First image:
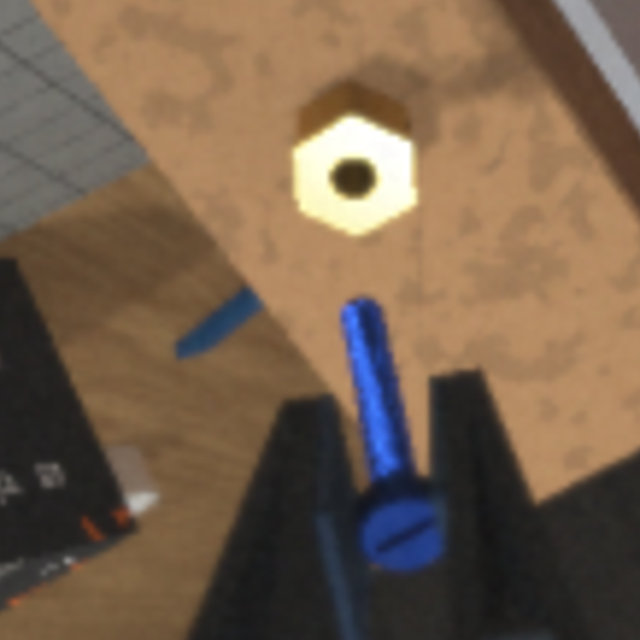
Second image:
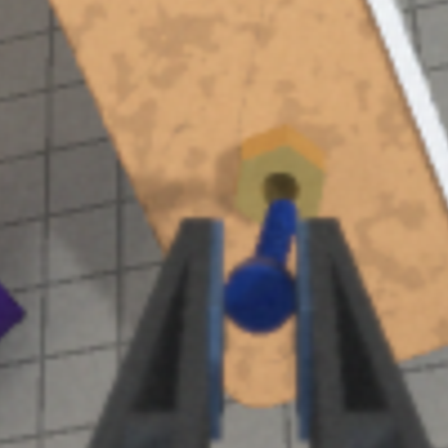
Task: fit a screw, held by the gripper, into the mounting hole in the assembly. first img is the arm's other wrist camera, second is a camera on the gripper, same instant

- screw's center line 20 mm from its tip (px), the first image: [398, 499]
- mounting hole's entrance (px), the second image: [280, 189]
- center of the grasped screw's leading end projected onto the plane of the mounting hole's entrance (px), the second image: [281, 161]
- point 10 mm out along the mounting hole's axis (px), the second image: [280, 226]
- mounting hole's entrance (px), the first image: [354, 177]
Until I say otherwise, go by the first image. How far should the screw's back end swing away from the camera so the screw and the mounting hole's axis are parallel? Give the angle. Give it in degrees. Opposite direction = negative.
-3
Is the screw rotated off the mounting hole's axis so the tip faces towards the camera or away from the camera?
towards
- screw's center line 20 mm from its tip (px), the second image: [262, 286]
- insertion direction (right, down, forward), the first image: [-0.02, -0.47, 0.88]
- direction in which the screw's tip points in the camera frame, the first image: [-0.12, -0.52, 0.85]
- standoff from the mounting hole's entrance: 14 mm
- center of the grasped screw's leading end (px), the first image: [362, 313]
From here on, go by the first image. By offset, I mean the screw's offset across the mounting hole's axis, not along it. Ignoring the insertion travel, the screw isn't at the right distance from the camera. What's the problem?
It's too far from the camera.
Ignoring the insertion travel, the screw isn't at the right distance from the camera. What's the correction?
Bring it closer to the camera.
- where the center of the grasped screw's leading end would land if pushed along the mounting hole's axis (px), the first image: [360, 212]
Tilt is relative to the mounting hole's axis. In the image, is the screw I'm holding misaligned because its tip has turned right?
No
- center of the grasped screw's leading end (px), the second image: [282, 214]
